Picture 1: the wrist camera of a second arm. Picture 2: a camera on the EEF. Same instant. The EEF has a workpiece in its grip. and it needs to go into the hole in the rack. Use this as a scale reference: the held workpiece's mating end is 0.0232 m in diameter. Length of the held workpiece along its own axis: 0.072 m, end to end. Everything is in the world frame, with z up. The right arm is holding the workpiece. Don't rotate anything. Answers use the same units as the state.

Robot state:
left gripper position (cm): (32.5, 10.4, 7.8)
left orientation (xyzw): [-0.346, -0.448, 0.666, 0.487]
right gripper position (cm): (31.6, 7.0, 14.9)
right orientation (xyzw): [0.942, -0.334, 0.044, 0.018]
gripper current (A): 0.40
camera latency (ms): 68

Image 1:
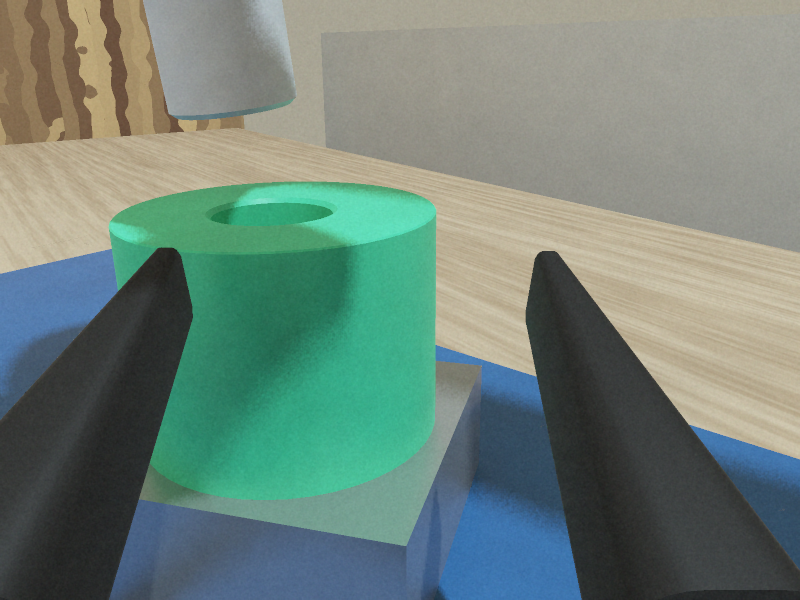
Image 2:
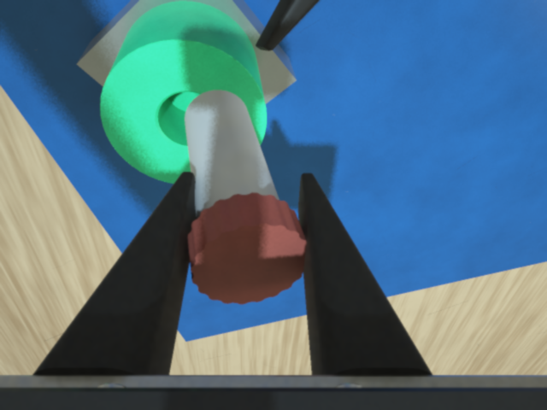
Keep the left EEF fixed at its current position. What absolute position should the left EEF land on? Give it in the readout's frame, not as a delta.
(32.5, 10.4, 7.8)
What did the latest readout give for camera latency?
68 ms
